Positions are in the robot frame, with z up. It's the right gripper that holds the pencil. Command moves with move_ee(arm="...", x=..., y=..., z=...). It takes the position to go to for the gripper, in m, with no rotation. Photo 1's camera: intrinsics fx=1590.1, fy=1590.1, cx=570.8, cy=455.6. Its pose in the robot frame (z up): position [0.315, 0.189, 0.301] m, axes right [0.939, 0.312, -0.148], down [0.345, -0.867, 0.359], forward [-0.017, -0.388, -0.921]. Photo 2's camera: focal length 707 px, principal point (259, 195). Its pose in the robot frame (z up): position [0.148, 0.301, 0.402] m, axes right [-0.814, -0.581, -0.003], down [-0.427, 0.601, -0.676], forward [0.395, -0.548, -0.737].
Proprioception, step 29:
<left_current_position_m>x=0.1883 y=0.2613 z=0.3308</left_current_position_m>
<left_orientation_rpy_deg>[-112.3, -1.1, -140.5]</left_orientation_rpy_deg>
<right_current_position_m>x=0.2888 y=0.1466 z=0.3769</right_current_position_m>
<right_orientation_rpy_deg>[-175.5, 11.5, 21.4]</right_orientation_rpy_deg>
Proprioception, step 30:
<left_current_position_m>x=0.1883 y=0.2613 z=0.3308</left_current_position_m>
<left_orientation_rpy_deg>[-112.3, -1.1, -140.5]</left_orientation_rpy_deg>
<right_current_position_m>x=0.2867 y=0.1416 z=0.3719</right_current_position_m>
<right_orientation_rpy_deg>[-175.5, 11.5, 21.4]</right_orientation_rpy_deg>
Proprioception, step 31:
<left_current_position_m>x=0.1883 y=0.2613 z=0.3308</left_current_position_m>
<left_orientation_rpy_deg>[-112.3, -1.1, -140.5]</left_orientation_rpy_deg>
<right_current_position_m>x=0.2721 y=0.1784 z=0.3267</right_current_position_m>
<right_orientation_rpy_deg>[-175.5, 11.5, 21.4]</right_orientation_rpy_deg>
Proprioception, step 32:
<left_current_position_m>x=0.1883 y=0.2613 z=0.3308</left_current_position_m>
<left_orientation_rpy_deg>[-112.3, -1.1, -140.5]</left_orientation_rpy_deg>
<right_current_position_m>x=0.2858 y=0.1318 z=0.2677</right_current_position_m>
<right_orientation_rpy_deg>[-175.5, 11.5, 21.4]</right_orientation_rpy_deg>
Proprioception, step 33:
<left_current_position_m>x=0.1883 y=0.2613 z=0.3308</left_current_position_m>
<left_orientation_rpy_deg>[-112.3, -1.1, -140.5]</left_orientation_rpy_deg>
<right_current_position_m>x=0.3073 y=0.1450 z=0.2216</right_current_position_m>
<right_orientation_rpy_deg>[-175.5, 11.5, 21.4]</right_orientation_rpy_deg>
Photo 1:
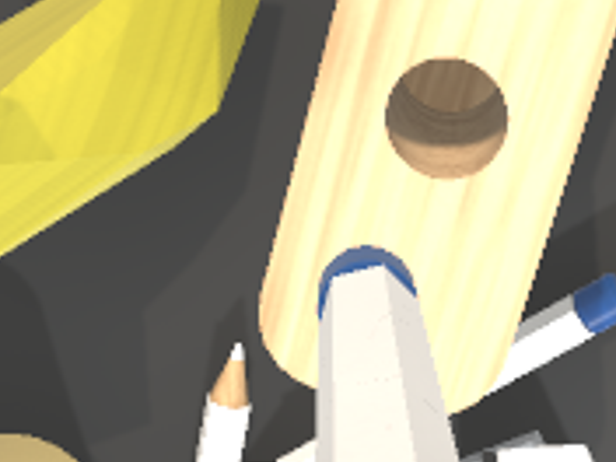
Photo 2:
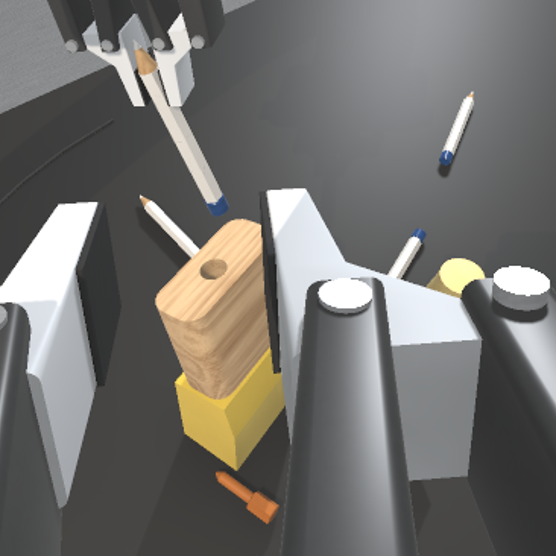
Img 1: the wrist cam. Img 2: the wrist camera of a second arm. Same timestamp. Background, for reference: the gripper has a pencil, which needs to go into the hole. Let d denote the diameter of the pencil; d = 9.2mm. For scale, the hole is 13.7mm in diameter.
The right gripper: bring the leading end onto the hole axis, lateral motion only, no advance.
move_ee(arm="right", x=0.3114, y=0.1559, z=0.2207)

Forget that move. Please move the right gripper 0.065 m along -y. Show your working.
Now at x=0.3073 y=0.1450 z=0.2216
Move by x=0.0000 y=-0.0650 z=0.0000
x: 0.3073 + 0.0000 = 0.3073
y: 0.1450 - 0.0650 = 0.0800
z: 0.2216 + 0.0000 = 0.2216
=> move_ee(arm="right", x=0.3073, y=0.0800, z=0.2216)
